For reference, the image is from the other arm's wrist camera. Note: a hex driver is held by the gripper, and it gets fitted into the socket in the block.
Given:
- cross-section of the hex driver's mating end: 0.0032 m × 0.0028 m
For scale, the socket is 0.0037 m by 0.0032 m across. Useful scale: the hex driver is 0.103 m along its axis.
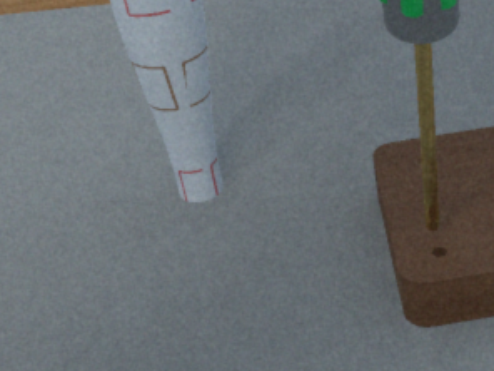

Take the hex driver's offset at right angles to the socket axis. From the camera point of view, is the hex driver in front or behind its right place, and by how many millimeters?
Behind, 6 mm
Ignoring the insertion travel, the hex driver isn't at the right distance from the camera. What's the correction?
Bring it closer to the camera.
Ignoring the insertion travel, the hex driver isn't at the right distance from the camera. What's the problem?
It's too far from the camera.
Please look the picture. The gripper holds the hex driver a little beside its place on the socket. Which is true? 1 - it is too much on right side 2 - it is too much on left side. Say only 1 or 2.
2
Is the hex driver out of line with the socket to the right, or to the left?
left
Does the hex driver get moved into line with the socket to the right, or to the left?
right
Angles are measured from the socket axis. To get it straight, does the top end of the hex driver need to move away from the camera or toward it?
Away
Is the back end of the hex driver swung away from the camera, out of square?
No
